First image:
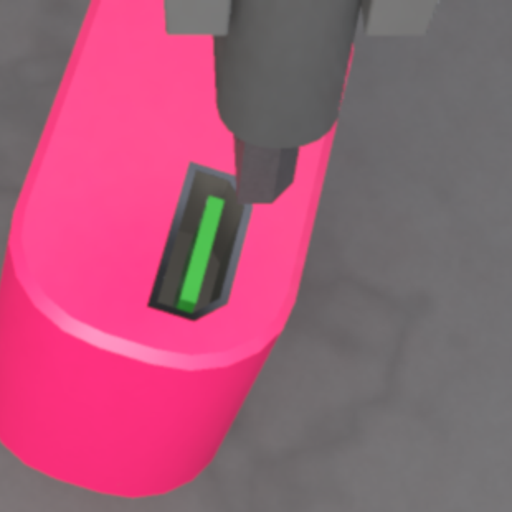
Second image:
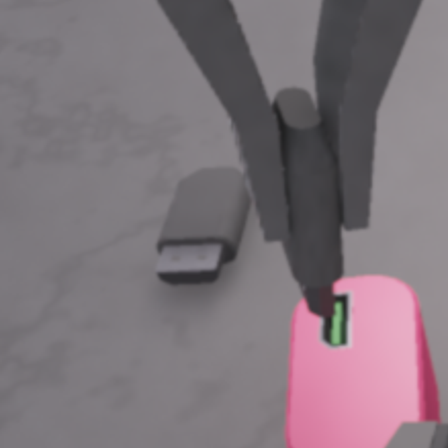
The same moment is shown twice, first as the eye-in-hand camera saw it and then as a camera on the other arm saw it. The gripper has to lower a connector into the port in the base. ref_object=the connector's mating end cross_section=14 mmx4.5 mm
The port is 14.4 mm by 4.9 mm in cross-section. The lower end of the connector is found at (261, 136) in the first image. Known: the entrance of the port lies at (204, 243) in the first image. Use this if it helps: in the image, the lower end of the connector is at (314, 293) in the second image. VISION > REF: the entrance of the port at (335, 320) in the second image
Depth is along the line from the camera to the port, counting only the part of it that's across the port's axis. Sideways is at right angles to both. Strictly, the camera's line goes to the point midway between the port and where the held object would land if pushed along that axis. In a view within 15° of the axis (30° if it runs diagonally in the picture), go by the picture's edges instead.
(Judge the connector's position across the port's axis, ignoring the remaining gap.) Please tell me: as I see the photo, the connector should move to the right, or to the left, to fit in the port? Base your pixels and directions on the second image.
To the right
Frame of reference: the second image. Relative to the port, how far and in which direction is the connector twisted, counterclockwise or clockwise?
It's twisted 15° counterclockwise.
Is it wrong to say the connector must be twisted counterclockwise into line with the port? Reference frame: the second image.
Yes
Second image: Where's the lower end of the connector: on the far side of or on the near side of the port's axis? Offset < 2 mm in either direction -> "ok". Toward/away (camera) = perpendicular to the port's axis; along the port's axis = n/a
Near side
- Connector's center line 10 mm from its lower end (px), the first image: (273, 46)
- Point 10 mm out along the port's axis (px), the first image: (233, 172)
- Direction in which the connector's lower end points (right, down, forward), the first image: [0.00, 0.51, 0.86]
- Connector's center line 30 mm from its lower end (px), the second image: (301, 152)
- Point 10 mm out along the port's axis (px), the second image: (323, 281)
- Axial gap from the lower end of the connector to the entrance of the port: 10.7 mm
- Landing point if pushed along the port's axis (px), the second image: (328, 334)
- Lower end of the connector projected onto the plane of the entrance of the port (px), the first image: (228, 213)
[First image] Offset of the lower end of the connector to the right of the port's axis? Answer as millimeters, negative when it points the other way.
0.9
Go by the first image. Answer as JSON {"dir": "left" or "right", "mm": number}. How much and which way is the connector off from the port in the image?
{"dir": "right", "mm": 0.9}
